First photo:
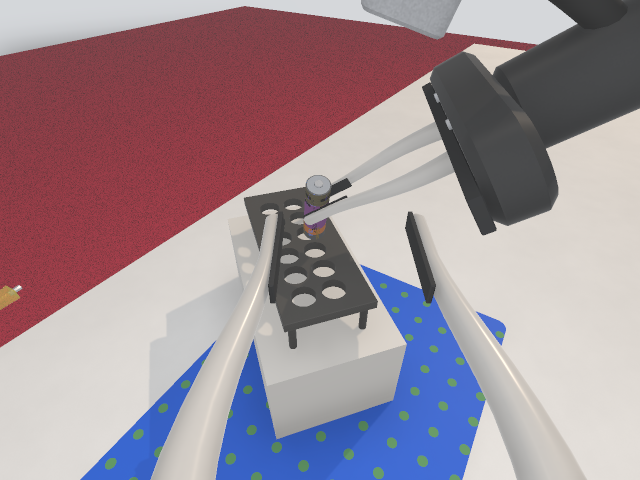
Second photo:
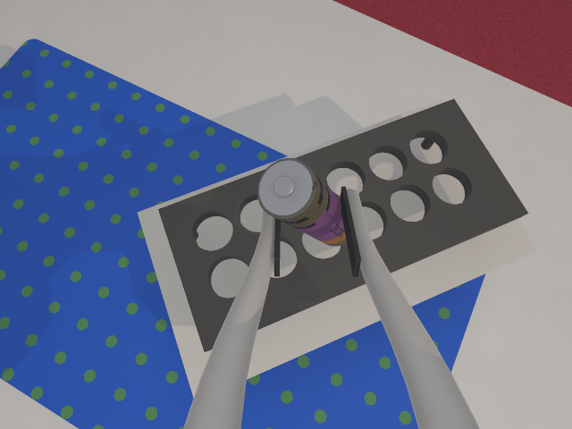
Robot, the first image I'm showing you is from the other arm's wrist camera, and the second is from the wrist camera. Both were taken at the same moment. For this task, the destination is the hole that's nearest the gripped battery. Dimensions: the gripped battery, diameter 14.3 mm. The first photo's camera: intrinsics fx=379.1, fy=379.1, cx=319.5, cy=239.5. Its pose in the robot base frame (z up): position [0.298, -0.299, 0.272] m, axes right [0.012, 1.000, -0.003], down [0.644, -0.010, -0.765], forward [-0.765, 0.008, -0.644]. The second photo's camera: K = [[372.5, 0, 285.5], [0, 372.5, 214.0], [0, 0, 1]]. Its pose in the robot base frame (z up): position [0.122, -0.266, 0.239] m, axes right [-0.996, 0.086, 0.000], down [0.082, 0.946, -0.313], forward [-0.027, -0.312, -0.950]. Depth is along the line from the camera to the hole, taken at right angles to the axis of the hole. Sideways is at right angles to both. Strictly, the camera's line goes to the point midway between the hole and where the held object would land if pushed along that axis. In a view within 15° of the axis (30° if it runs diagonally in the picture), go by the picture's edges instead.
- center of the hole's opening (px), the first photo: x=314, y=249
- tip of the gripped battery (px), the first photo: x=313, y=230
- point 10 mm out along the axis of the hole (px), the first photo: x=314, y=238
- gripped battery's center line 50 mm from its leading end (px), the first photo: x=318, y=184
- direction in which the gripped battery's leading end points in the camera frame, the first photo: [-0.07, 0.48, 0.87]
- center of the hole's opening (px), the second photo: x=322, y=238
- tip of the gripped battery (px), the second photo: x=335, y=226
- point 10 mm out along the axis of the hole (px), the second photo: x=325, y=231
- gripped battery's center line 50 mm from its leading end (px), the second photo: x=285, y=187
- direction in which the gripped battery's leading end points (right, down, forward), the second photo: [0.35, 0.20, 0.91]
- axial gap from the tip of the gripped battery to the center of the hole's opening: 14 mm
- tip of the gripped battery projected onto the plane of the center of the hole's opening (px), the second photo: x=331, y=236
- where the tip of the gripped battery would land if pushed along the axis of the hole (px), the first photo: x=314, y=246

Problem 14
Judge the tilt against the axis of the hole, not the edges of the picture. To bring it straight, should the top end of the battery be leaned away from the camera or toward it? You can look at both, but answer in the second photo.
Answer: Lean it 14 degrees away from the camera.

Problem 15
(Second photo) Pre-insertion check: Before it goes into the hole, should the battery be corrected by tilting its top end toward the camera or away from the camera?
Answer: Its top end should be tilted 14° away from the camera.

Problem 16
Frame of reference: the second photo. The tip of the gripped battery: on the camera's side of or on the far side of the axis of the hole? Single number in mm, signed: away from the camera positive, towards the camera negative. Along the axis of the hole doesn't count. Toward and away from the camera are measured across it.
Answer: 2

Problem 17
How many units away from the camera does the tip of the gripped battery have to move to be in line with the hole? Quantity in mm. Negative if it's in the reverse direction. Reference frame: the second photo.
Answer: -2

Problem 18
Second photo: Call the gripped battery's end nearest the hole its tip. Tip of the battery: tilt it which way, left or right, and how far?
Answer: 17° to the left

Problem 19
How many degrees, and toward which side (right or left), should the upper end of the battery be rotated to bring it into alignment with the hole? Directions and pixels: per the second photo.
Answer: 17° to the right

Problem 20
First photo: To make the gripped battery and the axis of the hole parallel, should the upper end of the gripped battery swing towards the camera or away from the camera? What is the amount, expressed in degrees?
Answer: away, 21°

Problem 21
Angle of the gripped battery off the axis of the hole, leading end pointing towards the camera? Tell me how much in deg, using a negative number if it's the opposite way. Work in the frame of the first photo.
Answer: -21
